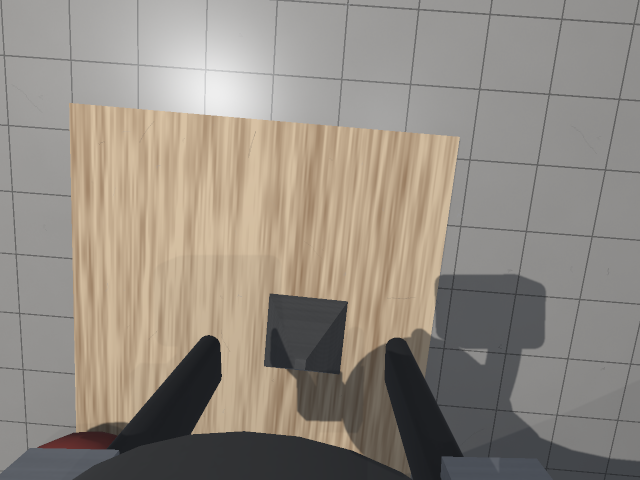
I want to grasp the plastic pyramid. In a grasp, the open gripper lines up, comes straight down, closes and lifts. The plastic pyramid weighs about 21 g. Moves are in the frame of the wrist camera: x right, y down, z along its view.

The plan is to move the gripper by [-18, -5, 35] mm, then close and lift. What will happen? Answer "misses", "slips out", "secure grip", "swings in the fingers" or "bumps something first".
slips out

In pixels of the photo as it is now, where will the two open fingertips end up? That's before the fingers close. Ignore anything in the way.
[204, 325] and [333, 327]

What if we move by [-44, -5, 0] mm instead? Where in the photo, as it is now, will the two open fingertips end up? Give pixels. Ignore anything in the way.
[108, 348] and [270, 351]

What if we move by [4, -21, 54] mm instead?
[256, 287] and [373, 288]

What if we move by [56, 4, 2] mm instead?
[365, 369] and [528, 371]

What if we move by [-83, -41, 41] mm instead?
[80, 250] and [204, 251]

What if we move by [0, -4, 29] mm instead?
[238, 331] and [373, 333]

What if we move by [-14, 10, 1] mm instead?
[186, 384] and [348, 387]

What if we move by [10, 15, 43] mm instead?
[264, 360] and [387, 362]
